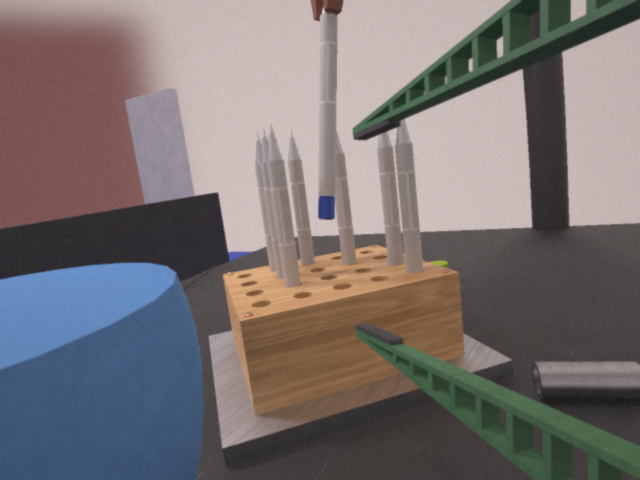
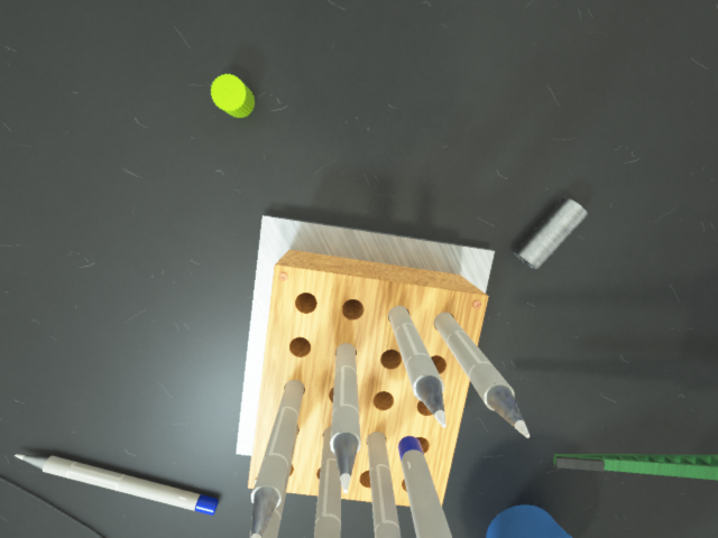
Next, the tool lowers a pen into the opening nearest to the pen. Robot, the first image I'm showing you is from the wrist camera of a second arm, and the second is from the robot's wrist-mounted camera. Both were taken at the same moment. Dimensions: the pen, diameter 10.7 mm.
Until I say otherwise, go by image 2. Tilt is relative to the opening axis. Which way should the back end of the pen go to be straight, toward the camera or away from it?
Away from the camera, by 9.5°.
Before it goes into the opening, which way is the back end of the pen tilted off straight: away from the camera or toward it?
The back end is tilted 9.5° toward the camera.
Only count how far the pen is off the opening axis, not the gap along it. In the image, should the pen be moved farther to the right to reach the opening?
No
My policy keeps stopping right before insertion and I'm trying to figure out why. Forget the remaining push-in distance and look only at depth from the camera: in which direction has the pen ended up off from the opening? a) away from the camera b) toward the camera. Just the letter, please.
a
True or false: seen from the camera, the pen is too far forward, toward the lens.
False
